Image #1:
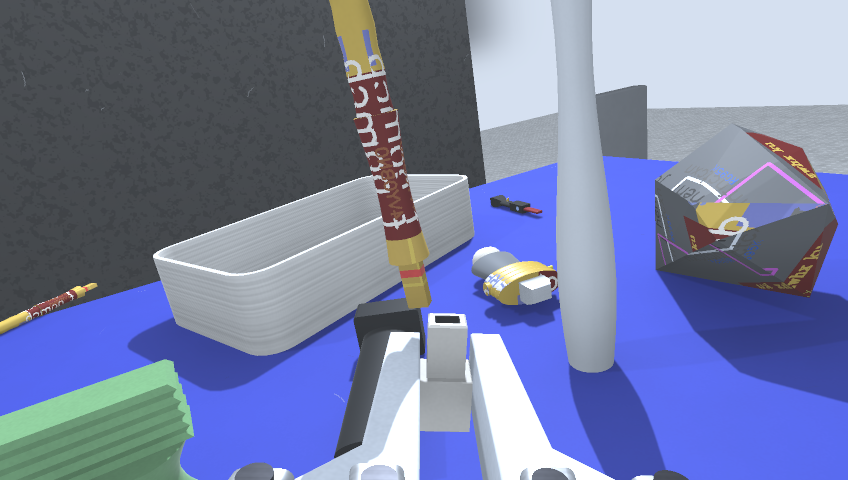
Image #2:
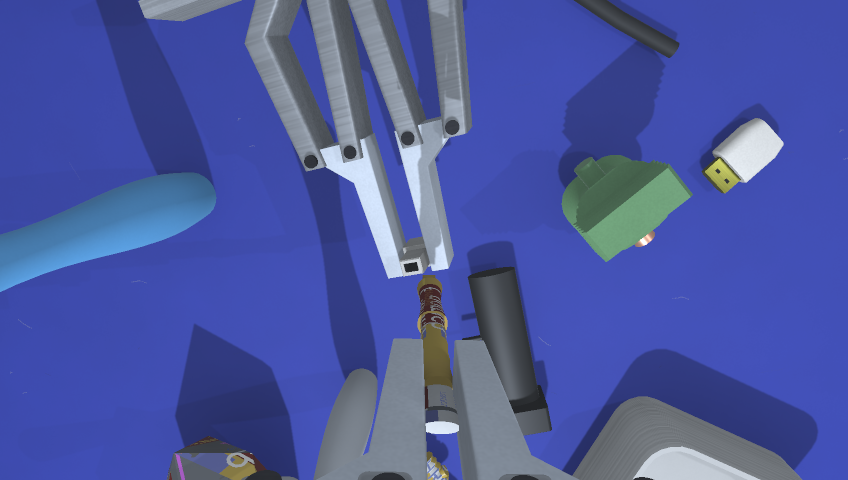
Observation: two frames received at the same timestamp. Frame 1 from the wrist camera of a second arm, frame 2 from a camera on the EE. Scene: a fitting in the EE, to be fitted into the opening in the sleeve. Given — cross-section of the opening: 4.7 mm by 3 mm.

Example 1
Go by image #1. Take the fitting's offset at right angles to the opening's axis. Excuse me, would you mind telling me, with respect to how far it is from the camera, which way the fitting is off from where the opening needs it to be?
Too far from the camera

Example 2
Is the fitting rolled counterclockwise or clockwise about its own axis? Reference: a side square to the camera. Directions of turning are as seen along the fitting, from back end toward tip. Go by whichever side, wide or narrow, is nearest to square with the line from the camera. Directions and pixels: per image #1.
Clockwise

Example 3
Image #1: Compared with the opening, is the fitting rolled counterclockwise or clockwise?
Clockwise

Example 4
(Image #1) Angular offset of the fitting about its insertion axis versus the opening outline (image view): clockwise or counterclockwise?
clockwise

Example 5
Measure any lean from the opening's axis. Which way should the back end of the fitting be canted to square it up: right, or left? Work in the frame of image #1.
It should be canted right.
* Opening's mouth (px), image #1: (447, 319)
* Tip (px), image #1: (420, 305)
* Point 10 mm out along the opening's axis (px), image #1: (449, 273)
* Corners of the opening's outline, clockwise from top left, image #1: (435, 315), (458, 316), (459, 323), (436, 322)
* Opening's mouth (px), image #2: (411, 267)
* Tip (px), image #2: (428, 278)
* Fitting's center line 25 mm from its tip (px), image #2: (430, 304)
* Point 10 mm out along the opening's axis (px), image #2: (404, 277)
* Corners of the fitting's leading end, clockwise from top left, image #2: (422, 274), (435, 274), (435, 282), (422, 282)
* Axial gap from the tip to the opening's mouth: 1 mm
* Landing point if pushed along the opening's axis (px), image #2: (429, 277)
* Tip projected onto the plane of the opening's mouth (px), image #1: (420, 308)
